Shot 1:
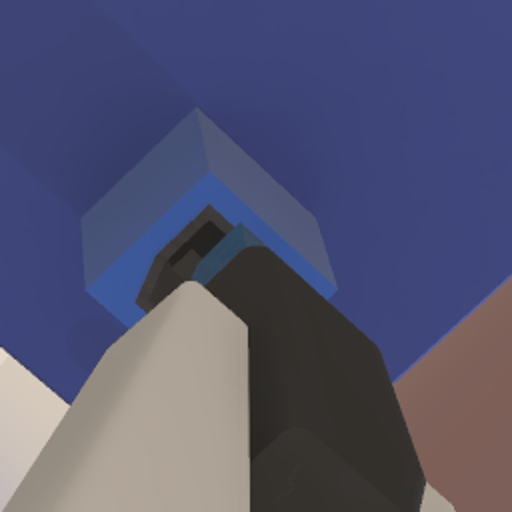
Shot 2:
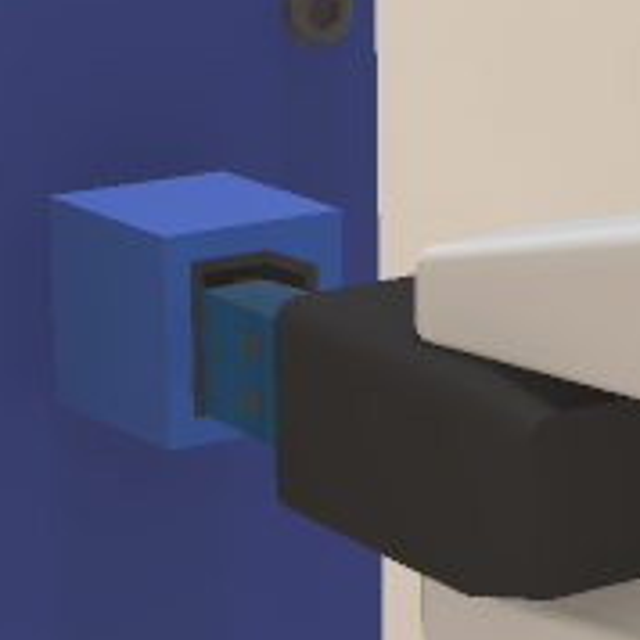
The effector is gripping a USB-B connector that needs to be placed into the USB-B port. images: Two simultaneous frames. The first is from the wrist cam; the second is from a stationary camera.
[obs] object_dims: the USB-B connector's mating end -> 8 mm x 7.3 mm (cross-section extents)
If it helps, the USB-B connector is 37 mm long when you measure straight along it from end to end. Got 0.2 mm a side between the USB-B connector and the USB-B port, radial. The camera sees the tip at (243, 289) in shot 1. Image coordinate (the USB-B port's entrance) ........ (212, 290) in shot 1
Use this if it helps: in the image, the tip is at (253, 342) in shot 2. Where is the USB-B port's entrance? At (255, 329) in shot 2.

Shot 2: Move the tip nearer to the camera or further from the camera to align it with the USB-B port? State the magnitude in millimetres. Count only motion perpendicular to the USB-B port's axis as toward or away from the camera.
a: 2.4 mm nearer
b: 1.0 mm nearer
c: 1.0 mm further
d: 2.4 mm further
d
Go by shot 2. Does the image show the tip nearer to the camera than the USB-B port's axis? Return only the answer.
Yes
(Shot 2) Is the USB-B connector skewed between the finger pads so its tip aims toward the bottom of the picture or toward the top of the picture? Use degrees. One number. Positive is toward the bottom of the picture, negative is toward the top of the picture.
-1
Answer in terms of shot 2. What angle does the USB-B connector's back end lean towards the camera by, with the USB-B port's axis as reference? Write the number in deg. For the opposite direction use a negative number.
0
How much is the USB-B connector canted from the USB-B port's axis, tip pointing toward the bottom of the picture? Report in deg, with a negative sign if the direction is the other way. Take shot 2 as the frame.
-1
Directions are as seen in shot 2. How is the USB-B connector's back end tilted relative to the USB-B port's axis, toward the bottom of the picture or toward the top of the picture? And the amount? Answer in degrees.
1° down
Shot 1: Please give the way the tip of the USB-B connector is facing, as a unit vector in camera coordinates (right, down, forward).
[-0.09, -0.36, 0.93]
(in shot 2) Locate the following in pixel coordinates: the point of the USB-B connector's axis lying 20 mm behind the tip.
(433, 420)
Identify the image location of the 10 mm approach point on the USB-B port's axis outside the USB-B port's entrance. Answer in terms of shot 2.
(344, 362)
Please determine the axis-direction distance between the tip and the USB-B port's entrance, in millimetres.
3.7
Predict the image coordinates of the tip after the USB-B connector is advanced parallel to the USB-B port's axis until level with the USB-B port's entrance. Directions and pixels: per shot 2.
(221, 330)
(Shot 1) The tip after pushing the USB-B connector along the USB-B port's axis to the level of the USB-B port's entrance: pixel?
(239, 269)
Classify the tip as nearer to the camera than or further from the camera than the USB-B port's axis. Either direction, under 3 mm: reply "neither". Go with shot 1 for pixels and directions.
neither
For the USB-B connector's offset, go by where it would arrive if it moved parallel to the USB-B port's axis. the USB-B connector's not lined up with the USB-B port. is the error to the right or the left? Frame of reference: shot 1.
to the right
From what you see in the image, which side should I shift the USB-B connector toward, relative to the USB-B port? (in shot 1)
The left
